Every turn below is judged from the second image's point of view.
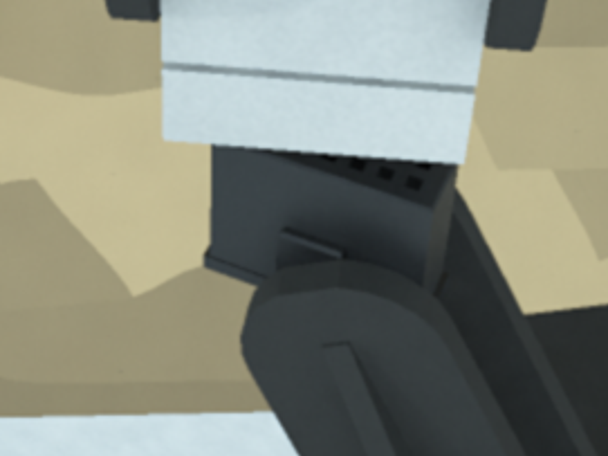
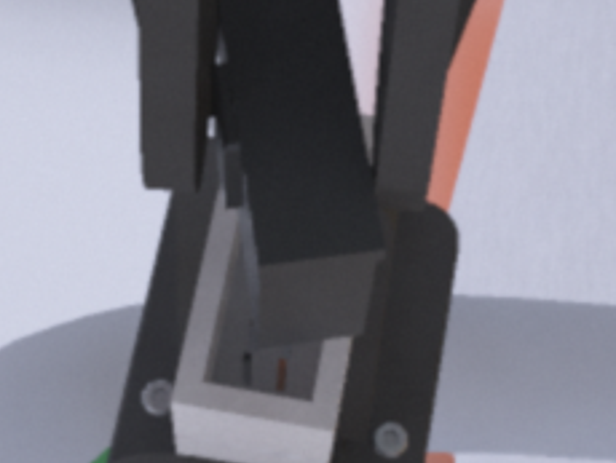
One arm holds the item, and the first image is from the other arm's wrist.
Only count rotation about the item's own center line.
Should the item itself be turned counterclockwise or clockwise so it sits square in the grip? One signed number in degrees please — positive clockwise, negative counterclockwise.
12.9
